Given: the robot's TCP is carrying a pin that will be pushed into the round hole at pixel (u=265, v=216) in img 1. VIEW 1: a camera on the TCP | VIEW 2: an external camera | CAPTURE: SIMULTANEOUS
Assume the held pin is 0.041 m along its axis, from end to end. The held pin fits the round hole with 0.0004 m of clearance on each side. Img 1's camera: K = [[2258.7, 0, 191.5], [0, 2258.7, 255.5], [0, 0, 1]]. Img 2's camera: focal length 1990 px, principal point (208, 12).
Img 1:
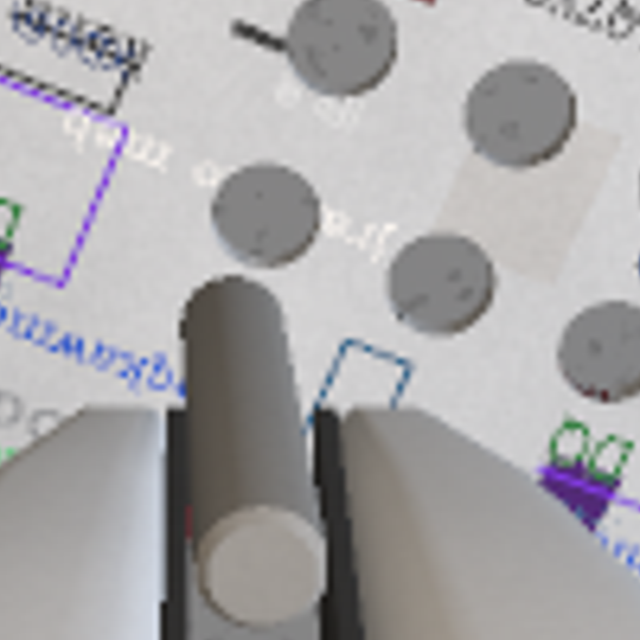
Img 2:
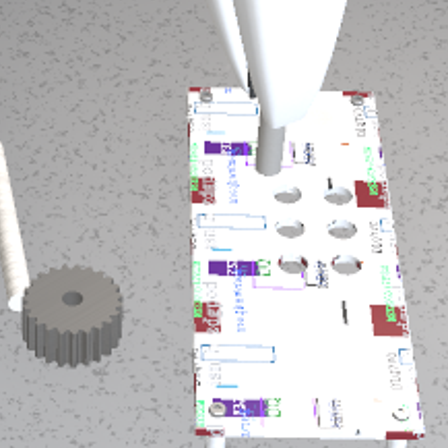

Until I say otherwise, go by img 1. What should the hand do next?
Shift the pin 3.0 mm right and 5.2 mm towards the camera. Then slide it straight in.
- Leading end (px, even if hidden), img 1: (231, 321)
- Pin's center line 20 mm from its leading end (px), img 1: (244, 428)
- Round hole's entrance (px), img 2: (287, 194)
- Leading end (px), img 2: (267, 169)
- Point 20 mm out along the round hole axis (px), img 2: (292, 138)
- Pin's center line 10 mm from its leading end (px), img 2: (270, 141)
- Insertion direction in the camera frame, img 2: [-0.05, 0.82, 0.57]
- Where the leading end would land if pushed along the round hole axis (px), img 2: (265, 192)
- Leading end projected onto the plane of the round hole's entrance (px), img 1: (230, 283)
